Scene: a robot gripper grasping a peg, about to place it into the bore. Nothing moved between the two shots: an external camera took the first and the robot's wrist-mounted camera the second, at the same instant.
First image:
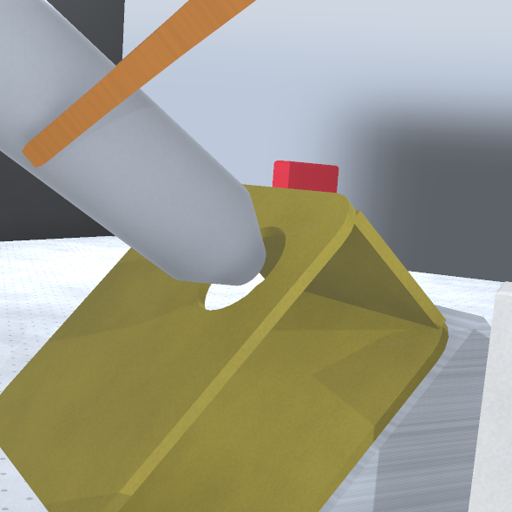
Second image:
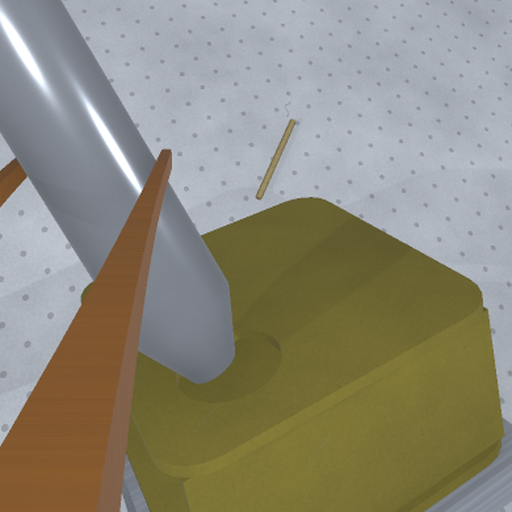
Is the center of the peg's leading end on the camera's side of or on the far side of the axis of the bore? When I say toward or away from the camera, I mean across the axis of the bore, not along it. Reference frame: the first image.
Camera's side
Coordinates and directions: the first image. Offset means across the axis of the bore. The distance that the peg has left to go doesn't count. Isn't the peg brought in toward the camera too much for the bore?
Yes
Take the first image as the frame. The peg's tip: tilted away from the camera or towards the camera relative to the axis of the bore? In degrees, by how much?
Away, 17°
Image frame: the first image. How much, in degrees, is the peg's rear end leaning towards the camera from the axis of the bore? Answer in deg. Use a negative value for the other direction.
+17
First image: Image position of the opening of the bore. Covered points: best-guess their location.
[240, 267]
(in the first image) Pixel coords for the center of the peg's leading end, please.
[244, 262]
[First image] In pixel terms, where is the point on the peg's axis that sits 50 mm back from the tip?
[95, 138]
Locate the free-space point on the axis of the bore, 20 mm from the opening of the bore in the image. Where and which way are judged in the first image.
[186, 208]
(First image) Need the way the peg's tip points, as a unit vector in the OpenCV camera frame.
[0.59, 0.42, 0.69]
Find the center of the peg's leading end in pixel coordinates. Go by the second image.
[213, 364]
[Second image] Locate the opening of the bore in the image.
[229, 363]
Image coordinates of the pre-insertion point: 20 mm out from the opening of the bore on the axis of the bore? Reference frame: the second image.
[212, 289]
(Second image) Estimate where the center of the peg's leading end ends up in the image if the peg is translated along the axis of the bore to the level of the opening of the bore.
[214, 371]
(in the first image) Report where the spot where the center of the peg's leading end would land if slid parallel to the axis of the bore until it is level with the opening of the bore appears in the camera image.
[249, 268]
